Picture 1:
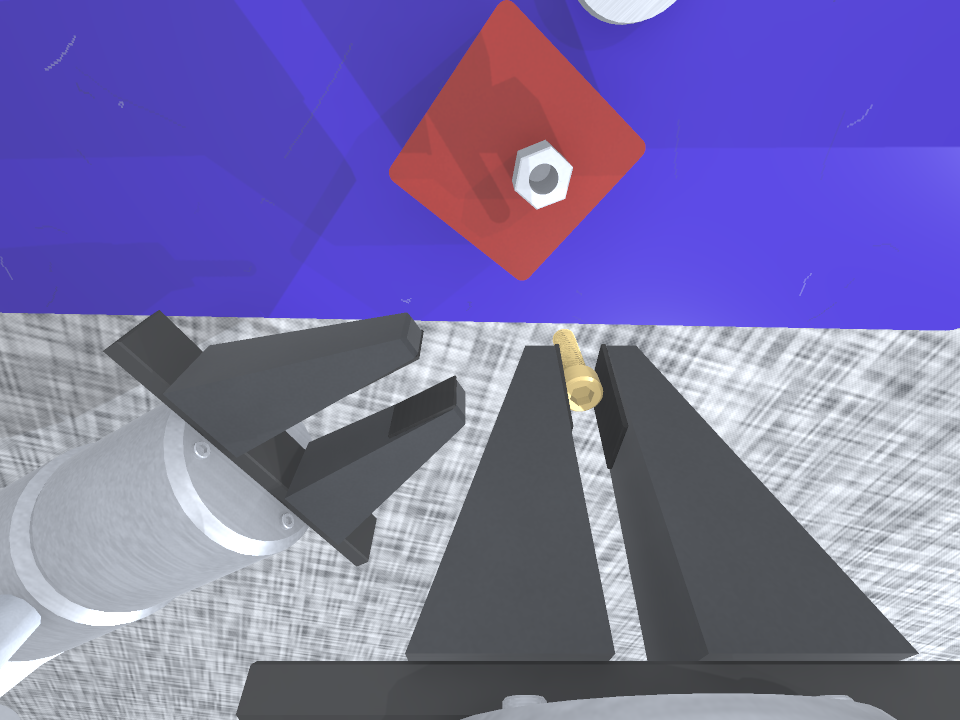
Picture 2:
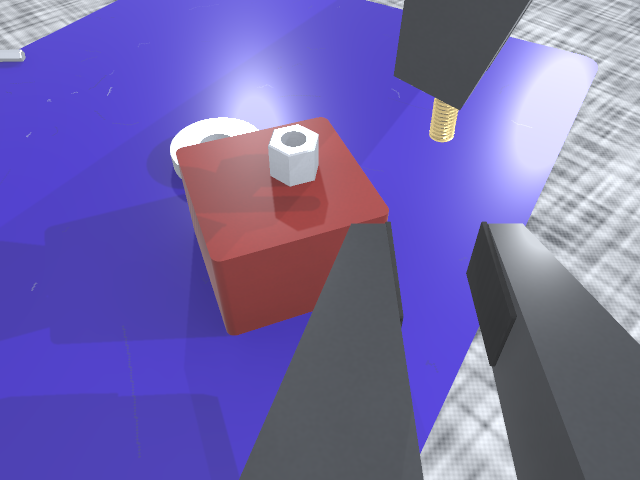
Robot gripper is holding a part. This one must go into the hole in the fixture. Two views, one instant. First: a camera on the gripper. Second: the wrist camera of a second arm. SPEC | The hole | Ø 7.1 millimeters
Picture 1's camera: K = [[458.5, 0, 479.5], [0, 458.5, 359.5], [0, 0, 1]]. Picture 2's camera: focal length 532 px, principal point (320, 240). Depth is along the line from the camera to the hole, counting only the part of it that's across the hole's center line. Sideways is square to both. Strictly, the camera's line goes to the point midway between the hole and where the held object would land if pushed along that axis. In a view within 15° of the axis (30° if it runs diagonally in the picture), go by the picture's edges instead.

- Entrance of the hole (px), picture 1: (543, 179)
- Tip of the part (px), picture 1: (563, 338)
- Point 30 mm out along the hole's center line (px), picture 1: (562, 214)
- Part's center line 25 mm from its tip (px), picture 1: (580, 392)
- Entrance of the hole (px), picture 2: (293, 138)
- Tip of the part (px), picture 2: (441, 135)
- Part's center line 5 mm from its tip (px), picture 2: (444, 117)
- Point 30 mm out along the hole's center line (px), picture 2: (289, 32)
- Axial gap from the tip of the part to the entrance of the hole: 10.6 mm
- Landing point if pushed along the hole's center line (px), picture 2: (433, 169)
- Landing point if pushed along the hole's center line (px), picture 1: (557, 319)

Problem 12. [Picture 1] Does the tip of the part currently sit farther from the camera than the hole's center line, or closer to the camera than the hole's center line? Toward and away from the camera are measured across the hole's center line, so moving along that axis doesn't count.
Farther

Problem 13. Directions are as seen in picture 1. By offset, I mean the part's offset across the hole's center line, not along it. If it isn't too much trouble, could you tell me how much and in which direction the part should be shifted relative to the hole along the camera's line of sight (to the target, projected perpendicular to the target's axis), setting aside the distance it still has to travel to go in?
37.3 mm toward the camera

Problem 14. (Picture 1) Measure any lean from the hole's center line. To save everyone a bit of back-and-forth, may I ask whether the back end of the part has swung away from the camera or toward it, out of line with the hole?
Toward
